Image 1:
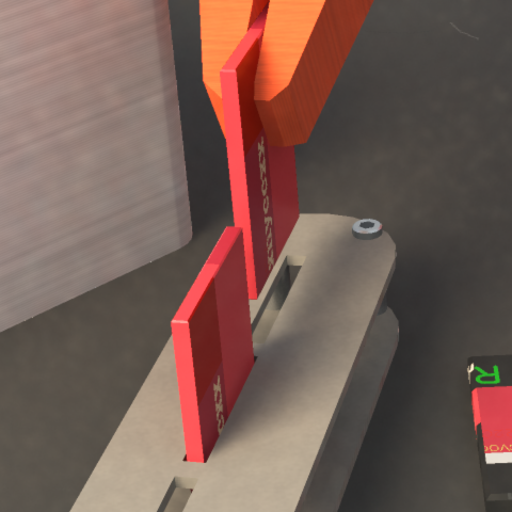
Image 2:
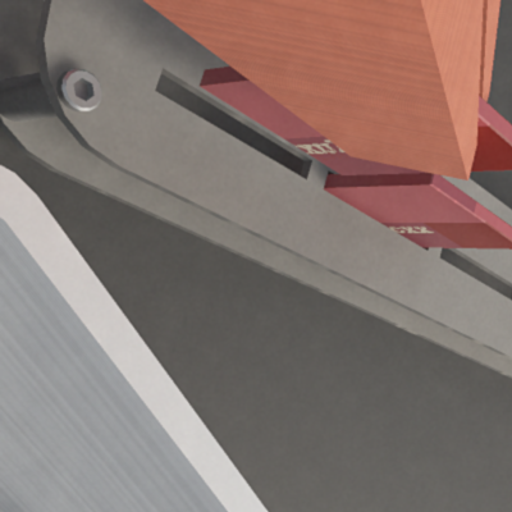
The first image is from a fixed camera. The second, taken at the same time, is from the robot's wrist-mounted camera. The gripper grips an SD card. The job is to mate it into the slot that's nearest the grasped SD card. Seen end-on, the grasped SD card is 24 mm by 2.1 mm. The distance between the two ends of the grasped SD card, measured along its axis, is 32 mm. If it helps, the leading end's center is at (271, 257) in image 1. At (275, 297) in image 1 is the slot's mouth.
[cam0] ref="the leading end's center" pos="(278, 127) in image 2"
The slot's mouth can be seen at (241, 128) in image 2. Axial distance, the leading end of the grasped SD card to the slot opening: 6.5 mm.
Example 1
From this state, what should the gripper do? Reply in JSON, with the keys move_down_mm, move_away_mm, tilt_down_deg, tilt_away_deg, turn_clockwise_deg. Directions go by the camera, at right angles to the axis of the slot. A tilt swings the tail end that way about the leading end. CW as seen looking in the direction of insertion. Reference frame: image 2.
{"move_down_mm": -0.2, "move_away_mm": -0.4, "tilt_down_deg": 0, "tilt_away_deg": 0, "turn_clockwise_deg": 0}
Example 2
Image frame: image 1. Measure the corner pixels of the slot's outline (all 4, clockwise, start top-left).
(286, 255), (306, 256), (264, 343), (242, 342)
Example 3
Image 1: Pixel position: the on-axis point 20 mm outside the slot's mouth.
(265, 166)
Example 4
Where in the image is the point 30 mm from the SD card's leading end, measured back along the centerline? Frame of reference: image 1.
(253, 49)
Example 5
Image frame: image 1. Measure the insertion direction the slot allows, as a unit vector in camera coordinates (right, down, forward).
[0.05, 0.84, 0.54]
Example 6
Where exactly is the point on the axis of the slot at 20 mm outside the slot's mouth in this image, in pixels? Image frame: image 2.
(354, 118)
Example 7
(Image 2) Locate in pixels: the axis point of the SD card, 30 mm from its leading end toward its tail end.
(471, 112)
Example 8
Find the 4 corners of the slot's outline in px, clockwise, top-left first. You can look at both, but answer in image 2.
(162, 67), (312, 160), (306, 180), (155, 90)
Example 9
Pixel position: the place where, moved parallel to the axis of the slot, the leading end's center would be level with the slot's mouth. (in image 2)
(243, 130)
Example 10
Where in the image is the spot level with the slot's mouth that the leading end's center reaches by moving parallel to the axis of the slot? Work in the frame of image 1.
(275, 298)
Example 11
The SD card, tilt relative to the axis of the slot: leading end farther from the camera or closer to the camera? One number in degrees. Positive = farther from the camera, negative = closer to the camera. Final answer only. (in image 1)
0
